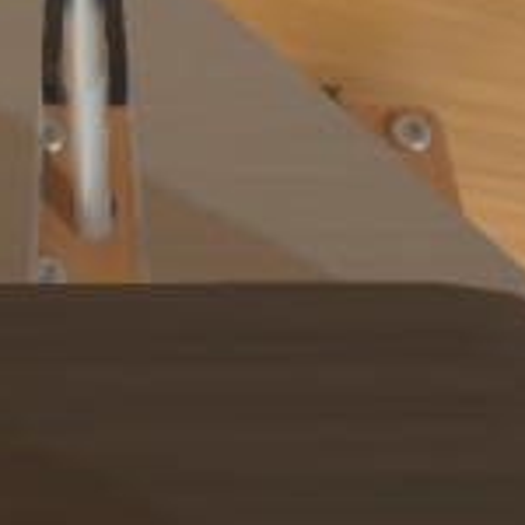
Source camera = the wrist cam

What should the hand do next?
Swing the gripped part's back end 12° to the near side, pivoting on its tip. Shift the gripped part 3.3 mm to the far side. Then push it straight in.
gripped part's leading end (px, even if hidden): (92, 226)
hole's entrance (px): (94, 206)
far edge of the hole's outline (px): (94, 185)
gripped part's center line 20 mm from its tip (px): (88, 137)
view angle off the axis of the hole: 24°
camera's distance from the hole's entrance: 19.1 cm
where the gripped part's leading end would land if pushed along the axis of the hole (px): (92, 228)
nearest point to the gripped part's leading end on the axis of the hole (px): (94, 205)
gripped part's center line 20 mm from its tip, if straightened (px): (91, 164)
